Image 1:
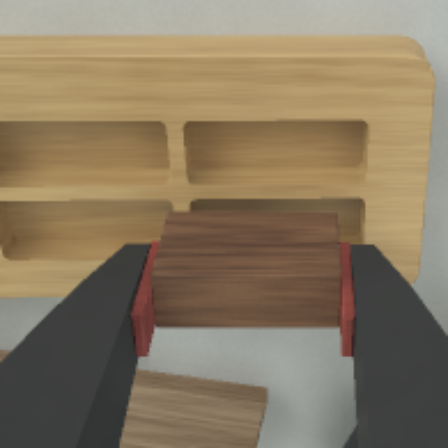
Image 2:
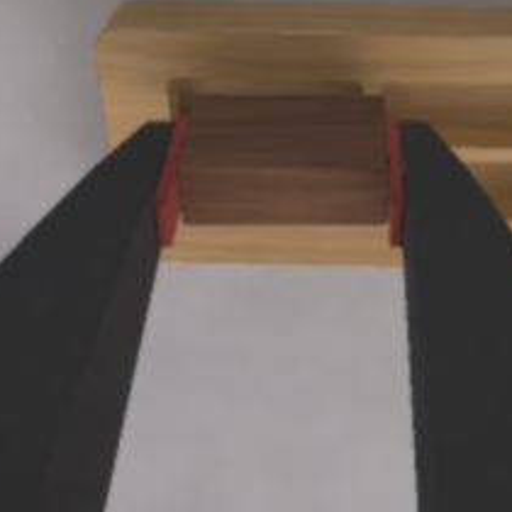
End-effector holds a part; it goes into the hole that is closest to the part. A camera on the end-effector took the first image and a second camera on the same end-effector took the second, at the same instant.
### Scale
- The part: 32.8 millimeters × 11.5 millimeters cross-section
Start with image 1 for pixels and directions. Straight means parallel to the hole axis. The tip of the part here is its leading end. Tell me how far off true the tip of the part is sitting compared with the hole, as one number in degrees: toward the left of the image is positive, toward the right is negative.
-2°

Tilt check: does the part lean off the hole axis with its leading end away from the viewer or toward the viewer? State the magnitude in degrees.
0 degrees

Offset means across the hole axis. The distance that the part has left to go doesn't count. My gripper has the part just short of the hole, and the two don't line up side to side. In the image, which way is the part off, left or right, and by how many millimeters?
Left, 4.8 mm

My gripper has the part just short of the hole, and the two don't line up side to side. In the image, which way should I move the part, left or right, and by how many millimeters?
Right, 4.8 mm
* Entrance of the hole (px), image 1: (278, 228)
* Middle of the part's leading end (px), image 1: (253, 237)
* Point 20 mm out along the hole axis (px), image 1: (278, 282)
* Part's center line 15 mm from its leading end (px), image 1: (249, 278)
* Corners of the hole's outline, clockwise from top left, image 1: (188, 199), (365, 197), (363, 255), (193, 257)
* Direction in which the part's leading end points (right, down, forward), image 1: [-0.03, -0.54, 0.84]
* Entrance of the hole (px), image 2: (266, 112)
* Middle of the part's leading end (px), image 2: (291, 122)
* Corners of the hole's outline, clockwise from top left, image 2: (165, 77), (363, 81), (362, 145), (172, 141)
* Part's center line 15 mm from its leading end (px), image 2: (286, 170)
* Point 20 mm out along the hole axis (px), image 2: (253, 175)
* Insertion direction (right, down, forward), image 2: [0.01, -0.55, 0.84]
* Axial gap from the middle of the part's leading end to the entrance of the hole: 3.4 mm
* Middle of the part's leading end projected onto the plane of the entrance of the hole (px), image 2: (292, 112)
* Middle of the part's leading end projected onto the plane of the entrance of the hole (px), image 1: (254, 228)
